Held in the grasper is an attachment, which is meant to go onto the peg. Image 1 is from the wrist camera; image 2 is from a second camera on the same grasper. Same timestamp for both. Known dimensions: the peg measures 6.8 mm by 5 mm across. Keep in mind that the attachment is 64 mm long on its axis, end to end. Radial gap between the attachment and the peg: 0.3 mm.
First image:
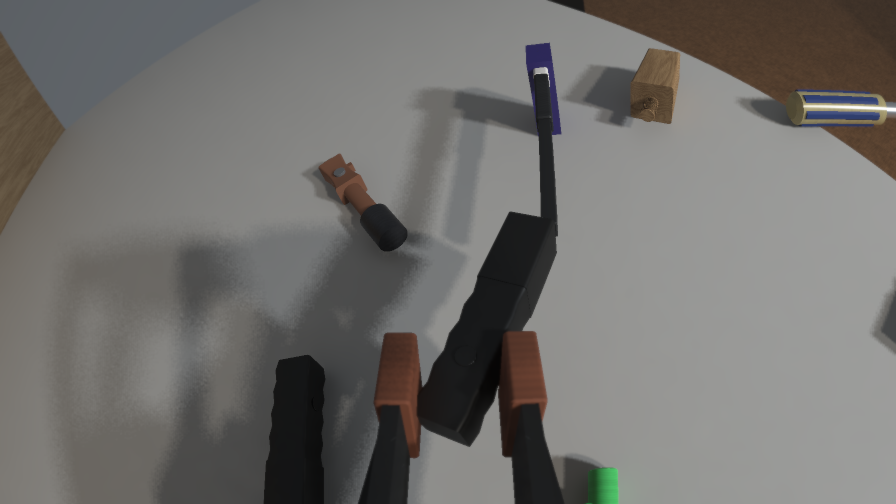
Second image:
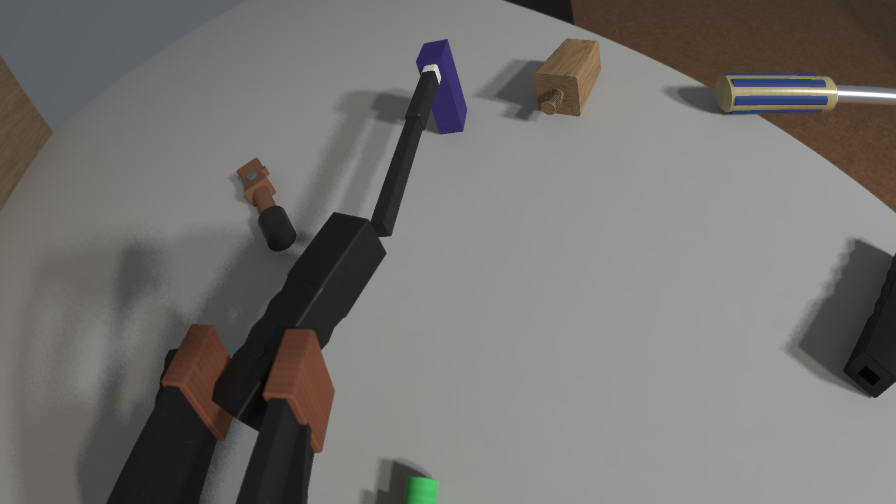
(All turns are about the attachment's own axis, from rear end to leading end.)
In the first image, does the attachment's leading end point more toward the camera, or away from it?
away
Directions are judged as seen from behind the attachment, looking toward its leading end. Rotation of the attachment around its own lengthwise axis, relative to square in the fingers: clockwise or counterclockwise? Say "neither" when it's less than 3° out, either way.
counterclockwise
